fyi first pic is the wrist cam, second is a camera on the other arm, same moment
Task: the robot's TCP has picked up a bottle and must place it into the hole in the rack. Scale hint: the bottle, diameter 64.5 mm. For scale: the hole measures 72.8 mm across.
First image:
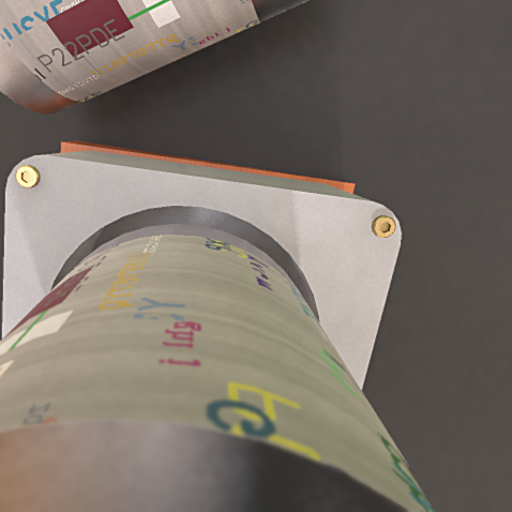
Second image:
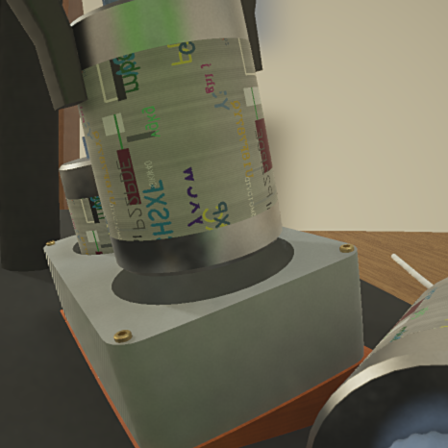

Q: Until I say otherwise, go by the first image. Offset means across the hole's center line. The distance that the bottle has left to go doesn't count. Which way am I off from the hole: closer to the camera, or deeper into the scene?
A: Closer to the camera.
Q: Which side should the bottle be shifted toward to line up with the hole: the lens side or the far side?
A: the far side
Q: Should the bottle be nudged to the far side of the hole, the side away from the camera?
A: Yes
